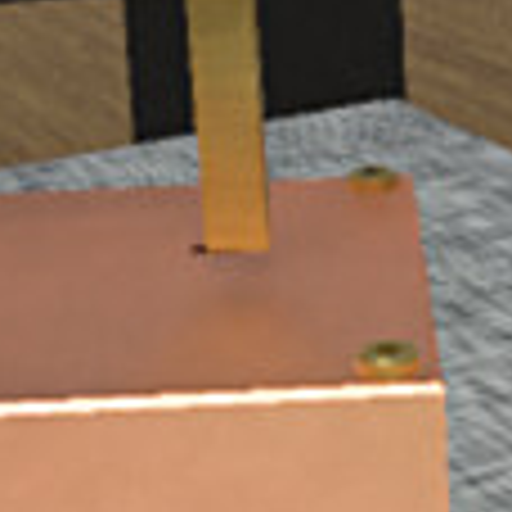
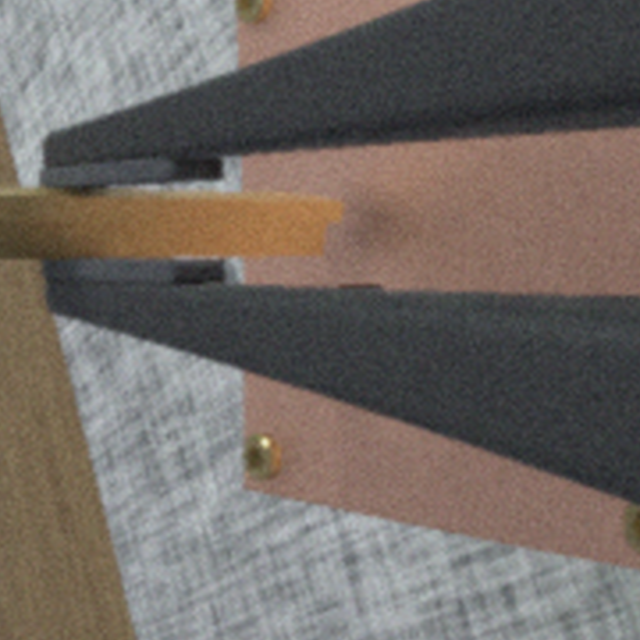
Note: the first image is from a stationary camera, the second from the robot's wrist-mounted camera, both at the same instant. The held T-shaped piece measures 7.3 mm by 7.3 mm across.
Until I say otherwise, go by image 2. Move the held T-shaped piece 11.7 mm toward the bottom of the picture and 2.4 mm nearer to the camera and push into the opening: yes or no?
No. Turn the held T-shaped piece 11 degrees anticlockwise, as seen from its back end. Then make that move, and push it straight in.
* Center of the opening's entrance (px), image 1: [225, 242]
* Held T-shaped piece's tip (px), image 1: [243, 240]
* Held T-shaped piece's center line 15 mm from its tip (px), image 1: [234, 117]
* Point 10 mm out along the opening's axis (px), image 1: [220, 163]
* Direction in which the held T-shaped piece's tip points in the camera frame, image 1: [0.05, 0.96, 0.28]
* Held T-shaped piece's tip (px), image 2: [320, 226]
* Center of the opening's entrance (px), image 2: [359, 316]
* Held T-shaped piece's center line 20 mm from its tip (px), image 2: [196, 225]
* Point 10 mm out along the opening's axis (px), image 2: [301, 320]
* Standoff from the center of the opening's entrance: 4.0 mm
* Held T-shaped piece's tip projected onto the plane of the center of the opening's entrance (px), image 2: [343, 225]
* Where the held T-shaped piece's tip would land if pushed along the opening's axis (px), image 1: [245, 273]

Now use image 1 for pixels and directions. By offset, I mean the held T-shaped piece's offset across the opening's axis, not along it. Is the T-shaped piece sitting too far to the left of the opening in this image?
No

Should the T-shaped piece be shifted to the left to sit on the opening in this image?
Yes
